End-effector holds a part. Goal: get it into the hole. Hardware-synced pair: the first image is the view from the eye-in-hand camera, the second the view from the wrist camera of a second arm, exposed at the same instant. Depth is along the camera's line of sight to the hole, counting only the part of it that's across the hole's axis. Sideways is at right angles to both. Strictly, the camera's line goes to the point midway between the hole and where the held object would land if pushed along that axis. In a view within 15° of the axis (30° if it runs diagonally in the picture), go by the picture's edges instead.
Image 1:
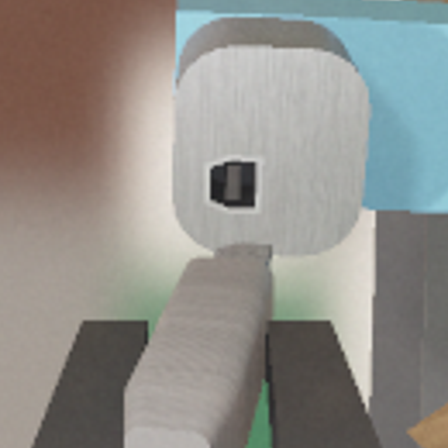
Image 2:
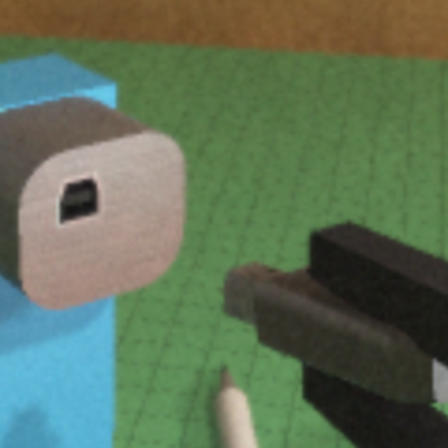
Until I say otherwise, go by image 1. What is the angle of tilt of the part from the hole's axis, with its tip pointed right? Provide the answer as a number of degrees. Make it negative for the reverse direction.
10
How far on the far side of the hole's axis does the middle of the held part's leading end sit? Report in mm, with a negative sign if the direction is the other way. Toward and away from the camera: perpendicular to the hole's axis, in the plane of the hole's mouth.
-3.9
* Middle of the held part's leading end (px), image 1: [243, 270]
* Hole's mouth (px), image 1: [233, 184]
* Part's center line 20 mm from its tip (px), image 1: [217, 340]
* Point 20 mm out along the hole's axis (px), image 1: [236, 228]
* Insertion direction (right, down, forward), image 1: [0.00, -0.44, 0.90]
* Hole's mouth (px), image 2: [79, 199]
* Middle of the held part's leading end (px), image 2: [242, 286]
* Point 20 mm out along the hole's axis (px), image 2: [139, 238]
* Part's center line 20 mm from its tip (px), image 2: [324, 316]
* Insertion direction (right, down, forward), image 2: [-0.47, -0.37, 0.80]
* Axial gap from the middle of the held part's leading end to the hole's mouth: 44.0 mm
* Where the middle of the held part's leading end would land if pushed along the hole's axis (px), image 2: [97, 195]
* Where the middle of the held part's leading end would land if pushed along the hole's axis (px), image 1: [235, 162]
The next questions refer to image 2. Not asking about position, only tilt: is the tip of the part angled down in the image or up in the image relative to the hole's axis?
Down
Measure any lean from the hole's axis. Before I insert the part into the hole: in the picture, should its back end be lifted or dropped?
Dropped
